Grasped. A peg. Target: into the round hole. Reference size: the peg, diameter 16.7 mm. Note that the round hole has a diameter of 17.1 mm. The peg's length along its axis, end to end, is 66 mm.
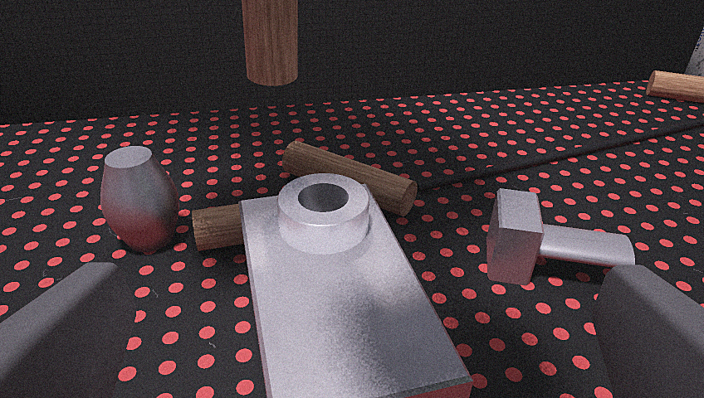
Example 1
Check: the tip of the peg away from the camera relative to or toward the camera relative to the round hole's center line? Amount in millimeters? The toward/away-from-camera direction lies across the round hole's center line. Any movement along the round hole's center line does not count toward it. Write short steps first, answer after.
Lower end at (272, 74), round hole at (323, 197)
Gap along the axis ≈ 34.0 mm
Pushed straight in, it lands at (279, 162)
Its miss has a component of 36.4 px away from the camera
Scale that way ≈ 1.52 px/mm
Offset = 36.4 / 1.52 = 23.9 mm
=> away, 23.9 mm

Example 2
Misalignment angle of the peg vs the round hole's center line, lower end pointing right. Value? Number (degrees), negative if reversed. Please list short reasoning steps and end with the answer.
Lower end at (272, 74)
20 mm back along its center line: (270, 13)
If it were straight, that would be at (267, 12)
The difference has a component of 2.5 px right
At about 3.28 px/mm, that's 2.5 / 3.28 = 0.8 mm
Its back end leans asin(0.8 / 20) = 2° that way, so its lower end points left
=> -2
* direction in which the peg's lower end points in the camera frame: [-0.06, 0.78, 0.62]
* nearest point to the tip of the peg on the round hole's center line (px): (321, 103)
